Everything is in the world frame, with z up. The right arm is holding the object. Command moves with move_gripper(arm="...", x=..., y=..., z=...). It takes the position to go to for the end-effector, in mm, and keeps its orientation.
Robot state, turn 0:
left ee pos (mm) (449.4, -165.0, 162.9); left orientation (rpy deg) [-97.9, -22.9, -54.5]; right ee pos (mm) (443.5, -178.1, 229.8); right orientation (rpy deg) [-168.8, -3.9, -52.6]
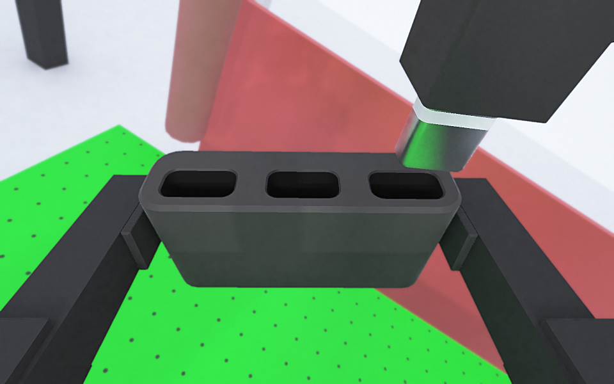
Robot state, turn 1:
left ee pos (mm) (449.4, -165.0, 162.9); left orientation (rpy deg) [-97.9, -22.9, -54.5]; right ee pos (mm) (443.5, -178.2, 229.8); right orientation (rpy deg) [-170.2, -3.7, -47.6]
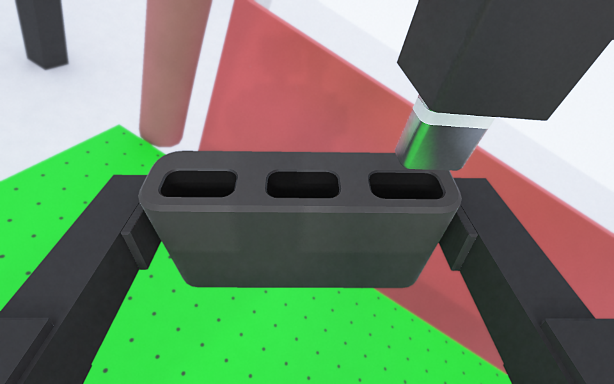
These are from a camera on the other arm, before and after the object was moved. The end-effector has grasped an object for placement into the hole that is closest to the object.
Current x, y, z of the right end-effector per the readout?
(443.5, -178.2, 229.8)
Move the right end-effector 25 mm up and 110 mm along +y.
move_gripper(arm="right", x=443.5, y=-68.2, z=254.8)
